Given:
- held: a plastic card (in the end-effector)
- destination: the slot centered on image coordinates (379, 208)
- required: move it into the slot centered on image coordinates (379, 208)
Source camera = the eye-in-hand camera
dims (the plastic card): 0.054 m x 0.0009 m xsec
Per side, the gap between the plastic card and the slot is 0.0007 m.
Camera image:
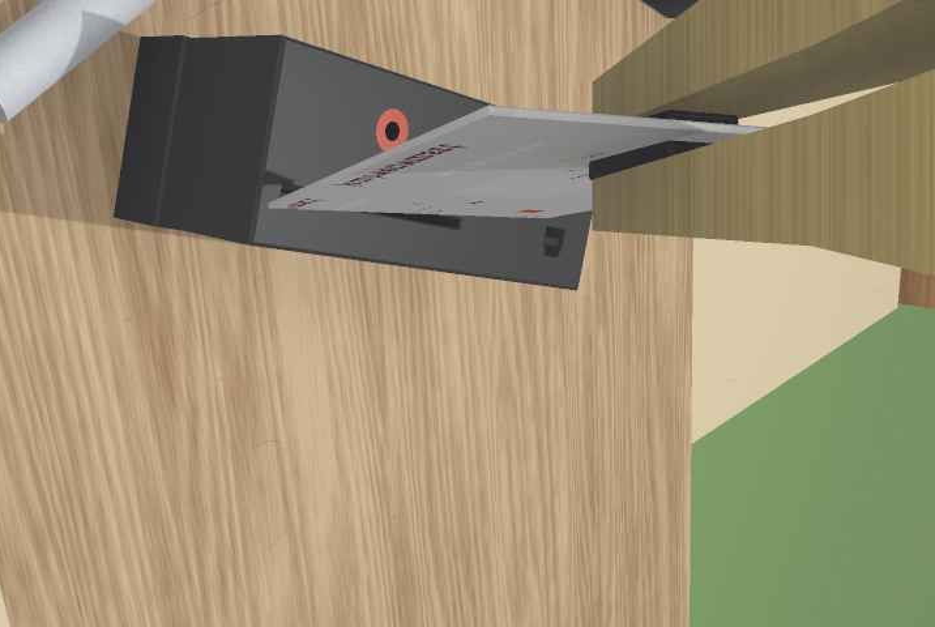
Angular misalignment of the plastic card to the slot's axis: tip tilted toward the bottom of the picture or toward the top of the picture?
Down

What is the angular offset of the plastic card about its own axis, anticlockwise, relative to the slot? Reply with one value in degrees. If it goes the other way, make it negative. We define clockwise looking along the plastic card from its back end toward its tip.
6

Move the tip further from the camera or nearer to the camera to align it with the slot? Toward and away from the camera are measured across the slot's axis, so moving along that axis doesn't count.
Further

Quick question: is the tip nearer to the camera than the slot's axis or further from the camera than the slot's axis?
Nearer

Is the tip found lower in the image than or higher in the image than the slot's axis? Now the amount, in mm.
Higher, 1 mm

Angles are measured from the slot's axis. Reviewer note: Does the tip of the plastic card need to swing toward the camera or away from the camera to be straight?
The tip needs to swing 24° toward the camera.

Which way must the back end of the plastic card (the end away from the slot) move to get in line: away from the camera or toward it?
Away from the camera

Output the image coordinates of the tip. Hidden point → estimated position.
(413, 211)

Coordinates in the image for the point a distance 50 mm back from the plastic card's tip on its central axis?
(552, 175)

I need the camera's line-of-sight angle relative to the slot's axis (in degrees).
43°

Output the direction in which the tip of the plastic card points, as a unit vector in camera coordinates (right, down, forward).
[-0.34, 0.00, 0.94]

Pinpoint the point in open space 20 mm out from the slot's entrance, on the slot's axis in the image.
(443, 218)

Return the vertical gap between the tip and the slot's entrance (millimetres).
37 mm

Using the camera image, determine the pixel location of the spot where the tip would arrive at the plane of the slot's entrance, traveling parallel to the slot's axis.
(290, 192)

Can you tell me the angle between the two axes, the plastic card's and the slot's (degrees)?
26°
